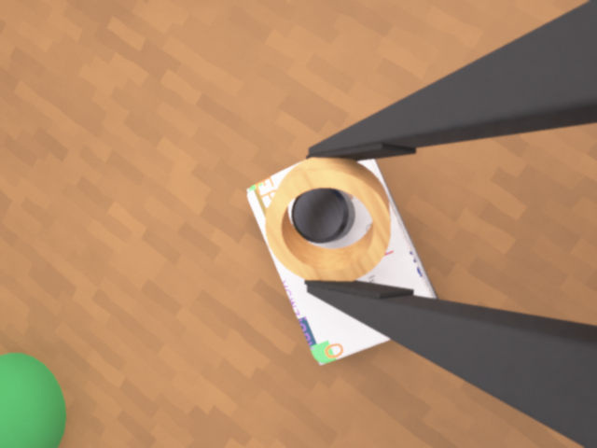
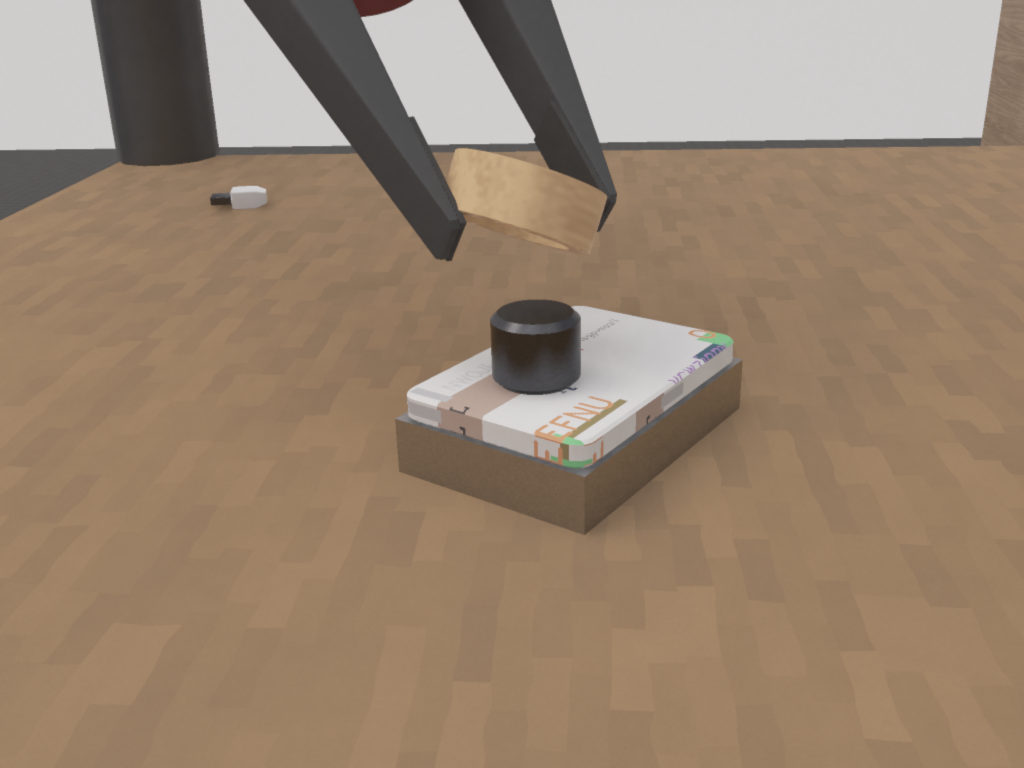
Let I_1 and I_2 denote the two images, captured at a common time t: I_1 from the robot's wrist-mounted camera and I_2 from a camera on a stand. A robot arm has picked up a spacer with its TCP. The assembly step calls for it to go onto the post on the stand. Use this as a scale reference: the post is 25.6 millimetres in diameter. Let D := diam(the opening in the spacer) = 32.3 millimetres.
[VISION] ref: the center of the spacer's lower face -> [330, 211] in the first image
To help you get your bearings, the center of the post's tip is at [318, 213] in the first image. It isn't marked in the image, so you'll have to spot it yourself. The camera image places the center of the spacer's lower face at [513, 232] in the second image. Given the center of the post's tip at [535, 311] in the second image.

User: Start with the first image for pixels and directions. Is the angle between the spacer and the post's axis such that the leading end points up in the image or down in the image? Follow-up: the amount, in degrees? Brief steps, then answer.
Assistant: Leading end at [330, 211]
10 mm back along its center line: [328, 222]
If it were straight, that would be at [324, 210]
The difference has a component of 11.9 px down in the image
At about 2.78 px/mm, that's 11.9 / 2.78 = 4.3 mm
Its tail end leans asin(4.3 / 10) = 25° that way, so its leading end points up in the image
Final answer: Up, 25°

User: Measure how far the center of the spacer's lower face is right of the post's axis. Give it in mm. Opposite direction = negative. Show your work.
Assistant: Leading end at [330, 211], post at [318, 213]
Gap along the axis ≈ 20.8 mm
Pushed straight on, it lands at [341, 212]
Its miss has a component of 22.7 px right
Scale that way ≈ 2.32 px/mm
Offset = 22.7 / 2.32 = 9.8 mm
Final answer: 9.8

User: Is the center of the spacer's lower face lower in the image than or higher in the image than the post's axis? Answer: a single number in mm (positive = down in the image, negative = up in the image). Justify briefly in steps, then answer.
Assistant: Leading end at [330, 211], post at [318, 213]
Gap along the axis ≈ 20.8 mm
Pushed straight on, it lands at [341, 212]
Its miss has a component of 1.6 px up in the image
Scale that way ≈ 2.37 px/mm
Offset = 1.6 / 2.37 = 0.7 mm
Final answer: -0.7

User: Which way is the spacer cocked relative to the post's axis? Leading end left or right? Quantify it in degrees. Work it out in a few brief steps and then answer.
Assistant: Leading end at [330, 211]
10 mm back along its center line: [328, 222]
If it were straight, that would be at [324, 210]
The difference has a component of 3.0 px right
At about 2.72 px/mm, that's 3.0 / 2.72 = 1.1 mm
Its tail end leans asin(1.1 / 10) = 6° that way, so its leading end points left
Final answer: Left, 6°
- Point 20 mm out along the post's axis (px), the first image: [306, 213]
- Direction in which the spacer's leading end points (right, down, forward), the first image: [0.14, -0.43, 0.89]
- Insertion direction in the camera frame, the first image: [0.27, 0.00, 0.96]
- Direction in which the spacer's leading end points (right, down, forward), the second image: [-0.29, 0.95, 0.07]
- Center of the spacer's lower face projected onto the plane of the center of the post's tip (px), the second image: [515, 302]

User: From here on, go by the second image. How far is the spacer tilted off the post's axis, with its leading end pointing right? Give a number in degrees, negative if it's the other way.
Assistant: -18

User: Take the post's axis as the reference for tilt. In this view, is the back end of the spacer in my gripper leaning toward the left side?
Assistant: No
